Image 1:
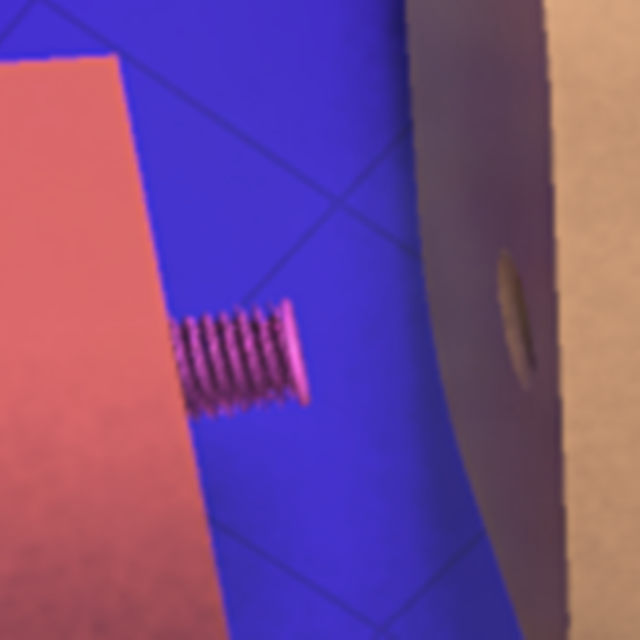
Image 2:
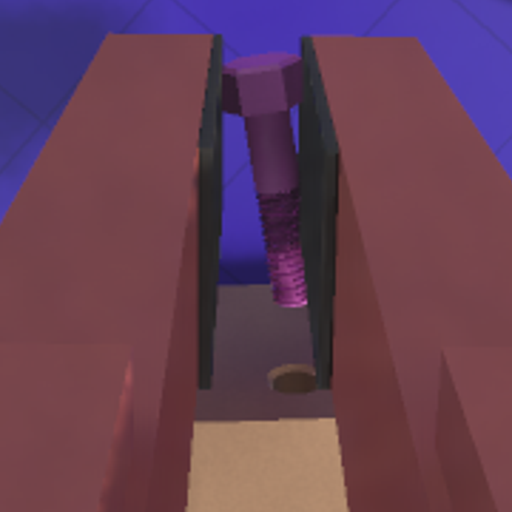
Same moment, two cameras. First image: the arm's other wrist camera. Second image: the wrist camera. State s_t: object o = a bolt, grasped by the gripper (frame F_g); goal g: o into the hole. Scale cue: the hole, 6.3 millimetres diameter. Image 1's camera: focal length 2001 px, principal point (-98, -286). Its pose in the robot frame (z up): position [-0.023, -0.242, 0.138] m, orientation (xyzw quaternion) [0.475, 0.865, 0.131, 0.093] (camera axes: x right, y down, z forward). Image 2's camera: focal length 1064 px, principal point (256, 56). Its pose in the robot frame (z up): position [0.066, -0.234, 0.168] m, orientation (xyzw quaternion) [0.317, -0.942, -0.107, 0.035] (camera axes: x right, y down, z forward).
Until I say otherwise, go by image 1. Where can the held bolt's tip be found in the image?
(299, 351)

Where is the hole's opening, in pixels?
(515, 319)

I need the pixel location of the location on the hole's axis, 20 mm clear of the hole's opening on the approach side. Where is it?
(159, 351)

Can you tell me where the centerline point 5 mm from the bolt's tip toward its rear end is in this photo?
(211, 365)

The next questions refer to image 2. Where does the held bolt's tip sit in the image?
(296, 297)

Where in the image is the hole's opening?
(295, 378)

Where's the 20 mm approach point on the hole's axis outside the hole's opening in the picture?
(290, 236)

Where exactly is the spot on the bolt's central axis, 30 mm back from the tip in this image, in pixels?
(259, 68)

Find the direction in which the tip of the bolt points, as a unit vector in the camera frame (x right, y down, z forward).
[0.16, 0.97, 0.17]

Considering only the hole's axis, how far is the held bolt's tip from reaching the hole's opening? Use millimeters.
12.3 mm

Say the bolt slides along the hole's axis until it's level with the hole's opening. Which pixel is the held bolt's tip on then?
(299, 385)

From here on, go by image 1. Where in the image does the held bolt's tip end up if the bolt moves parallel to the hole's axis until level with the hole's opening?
(523, 331)

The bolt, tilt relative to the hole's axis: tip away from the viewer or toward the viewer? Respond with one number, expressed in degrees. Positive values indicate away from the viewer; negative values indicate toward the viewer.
-6

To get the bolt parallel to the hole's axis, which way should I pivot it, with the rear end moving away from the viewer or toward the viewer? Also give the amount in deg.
toward, 6°

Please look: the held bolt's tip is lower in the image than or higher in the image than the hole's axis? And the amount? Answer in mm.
lower, 0.7 mm

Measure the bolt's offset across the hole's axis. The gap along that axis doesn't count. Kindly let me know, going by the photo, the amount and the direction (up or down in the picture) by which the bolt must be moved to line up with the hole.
Up, 0.7 mm

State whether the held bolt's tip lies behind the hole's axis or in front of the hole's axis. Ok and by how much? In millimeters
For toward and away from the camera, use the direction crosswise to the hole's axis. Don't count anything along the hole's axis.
in front, 1.6 mm

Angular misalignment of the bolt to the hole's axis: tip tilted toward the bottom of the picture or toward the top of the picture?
up

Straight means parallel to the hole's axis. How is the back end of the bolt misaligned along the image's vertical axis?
Tilted down
